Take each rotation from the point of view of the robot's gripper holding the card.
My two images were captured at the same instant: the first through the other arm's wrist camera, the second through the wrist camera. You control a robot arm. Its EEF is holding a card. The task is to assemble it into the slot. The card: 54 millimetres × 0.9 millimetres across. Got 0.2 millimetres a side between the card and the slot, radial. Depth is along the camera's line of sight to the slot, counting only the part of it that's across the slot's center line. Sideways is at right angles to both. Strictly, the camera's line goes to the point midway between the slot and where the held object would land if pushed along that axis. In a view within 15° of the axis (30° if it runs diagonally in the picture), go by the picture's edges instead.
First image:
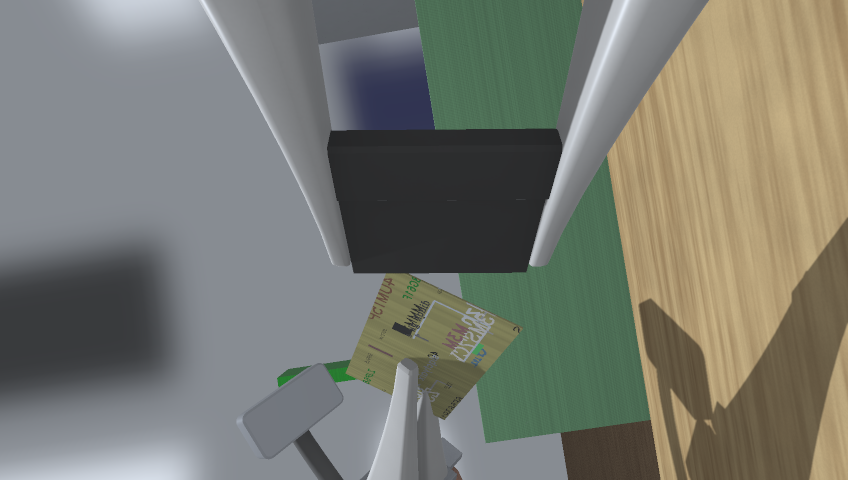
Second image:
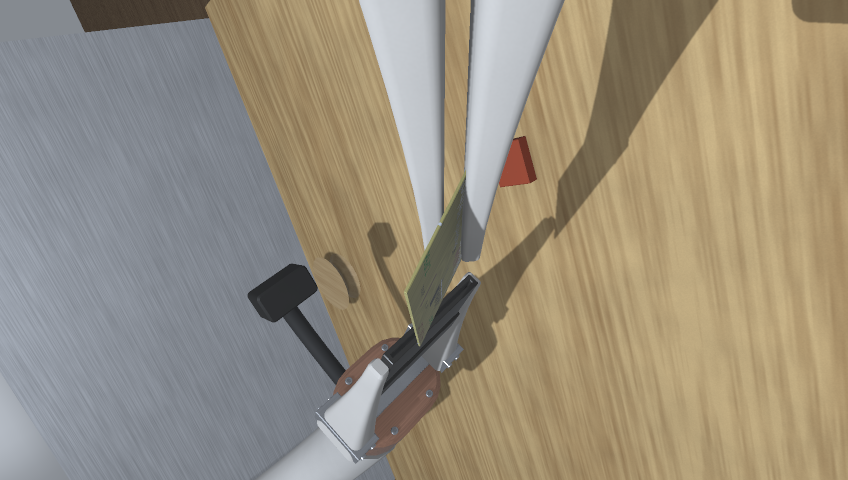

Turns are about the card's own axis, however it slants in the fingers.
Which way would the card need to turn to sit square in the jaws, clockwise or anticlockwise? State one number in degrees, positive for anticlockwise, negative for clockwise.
25.8

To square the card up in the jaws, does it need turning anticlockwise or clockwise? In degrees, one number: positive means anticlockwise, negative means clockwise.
25.8
